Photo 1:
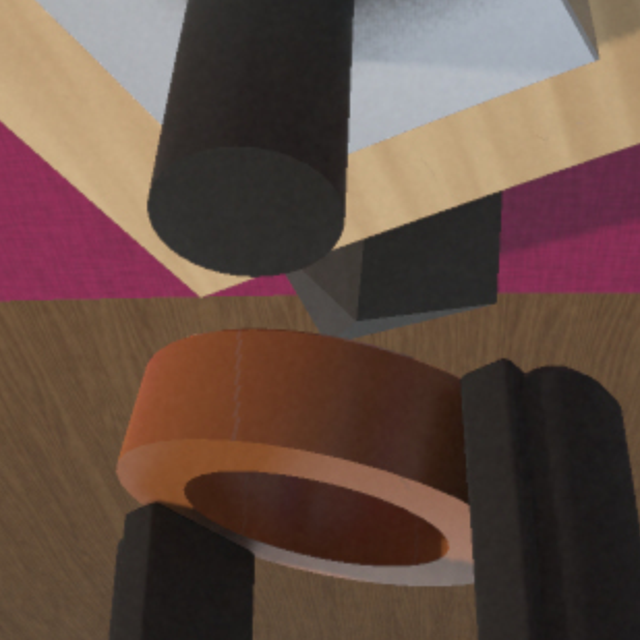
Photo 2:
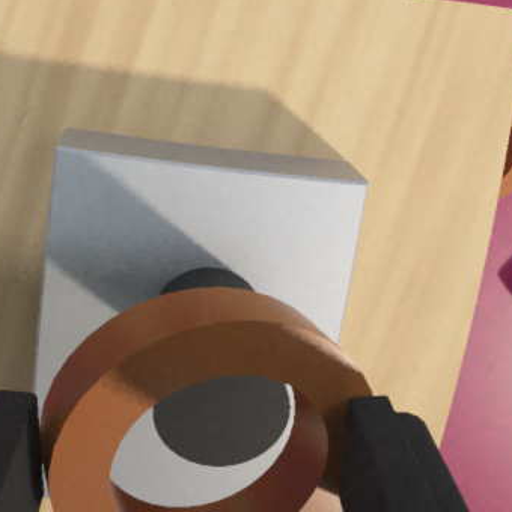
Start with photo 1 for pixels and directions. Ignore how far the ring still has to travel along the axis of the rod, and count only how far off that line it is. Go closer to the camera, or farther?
Closer.

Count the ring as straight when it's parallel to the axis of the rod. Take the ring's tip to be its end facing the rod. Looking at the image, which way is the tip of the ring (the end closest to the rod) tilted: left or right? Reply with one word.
right

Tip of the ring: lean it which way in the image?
Left

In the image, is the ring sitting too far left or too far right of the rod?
Right

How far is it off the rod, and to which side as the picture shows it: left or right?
10.4 mm to the right

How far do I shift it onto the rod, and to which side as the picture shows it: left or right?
10.4 mm to the left

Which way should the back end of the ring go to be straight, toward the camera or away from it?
Toward the camera, by 9.2°.

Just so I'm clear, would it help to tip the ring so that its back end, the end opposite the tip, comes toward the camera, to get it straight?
Yes

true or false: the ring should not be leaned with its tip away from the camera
false
